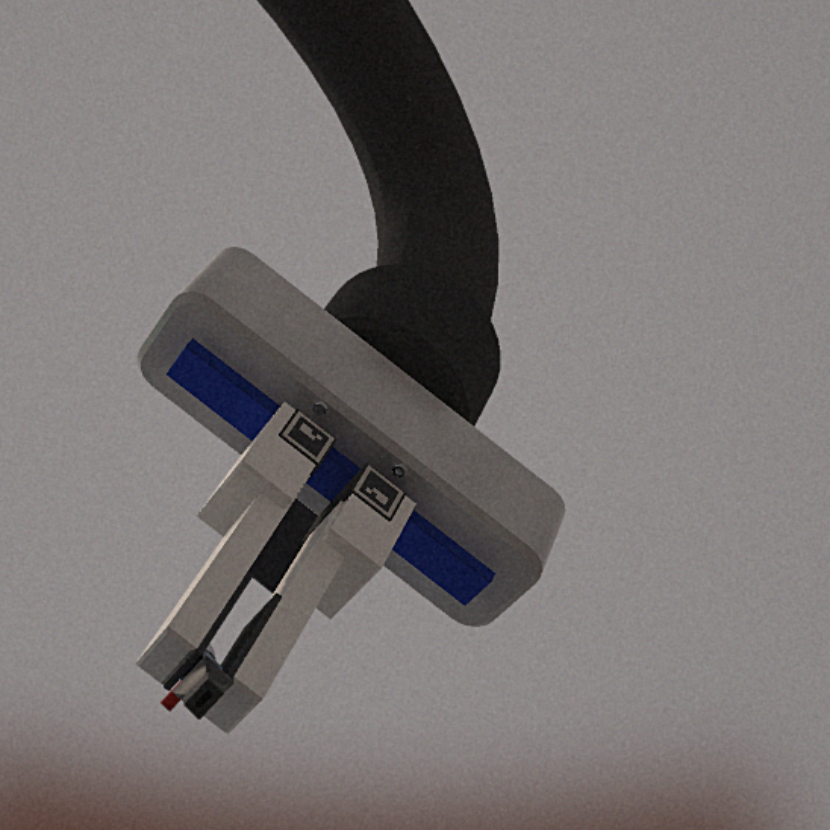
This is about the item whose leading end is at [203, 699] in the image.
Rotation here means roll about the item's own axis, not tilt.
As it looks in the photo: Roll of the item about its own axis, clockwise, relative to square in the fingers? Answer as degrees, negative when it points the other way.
6
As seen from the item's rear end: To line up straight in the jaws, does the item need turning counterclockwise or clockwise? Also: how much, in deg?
Clockwise, 6°
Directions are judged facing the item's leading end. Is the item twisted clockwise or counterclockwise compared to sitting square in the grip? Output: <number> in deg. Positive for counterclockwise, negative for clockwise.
-6
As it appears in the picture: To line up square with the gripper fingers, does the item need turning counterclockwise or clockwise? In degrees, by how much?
Counterclockwise, 6°
